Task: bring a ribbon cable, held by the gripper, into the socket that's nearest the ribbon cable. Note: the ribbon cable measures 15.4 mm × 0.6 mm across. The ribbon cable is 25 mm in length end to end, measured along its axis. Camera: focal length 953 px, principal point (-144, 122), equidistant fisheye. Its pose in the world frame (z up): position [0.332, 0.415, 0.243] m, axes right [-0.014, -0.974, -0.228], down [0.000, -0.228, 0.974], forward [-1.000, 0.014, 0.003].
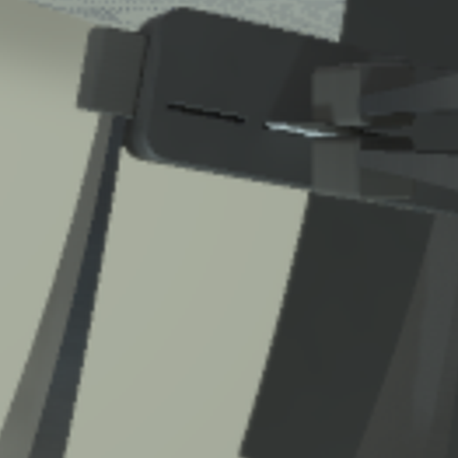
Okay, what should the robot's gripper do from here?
It's lined up and straight, so slide it straight in.
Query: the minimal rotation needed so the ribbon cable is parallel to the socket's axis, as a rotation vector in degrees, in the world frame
[0, 0, 0]
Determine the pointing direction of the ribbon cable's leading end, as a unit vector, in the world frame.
[-1.00, 0.00, 0.01]
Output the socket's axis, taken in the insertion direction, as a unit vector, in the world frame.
[-1.00, 0.00, 0.01]
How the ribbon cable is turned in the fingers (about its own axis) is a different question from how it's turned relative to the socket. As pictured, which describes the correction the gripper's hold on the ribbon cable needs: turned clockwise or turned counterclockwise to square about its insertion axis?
It needs to be turned counterclockwise.
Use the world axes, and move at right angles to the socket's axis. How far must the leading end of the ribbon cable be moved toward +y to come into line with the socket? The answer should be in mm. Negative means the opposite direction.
0
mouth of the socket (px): (300, 131)
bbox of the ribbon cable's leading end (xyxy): [265, 122, 334, 139]
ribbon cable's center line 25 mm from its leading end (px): (362, 131)
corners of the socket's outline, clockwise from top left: (265, 121), (336, 136), (335, 141), (264, 127)
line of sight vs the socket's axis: 26.0 degrees
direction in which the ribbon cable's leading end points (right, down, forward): [0.01, 0.01, 1.00]
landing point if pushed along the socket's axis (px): (300, 131)
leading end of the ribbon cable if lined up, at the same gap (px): (301, 131)
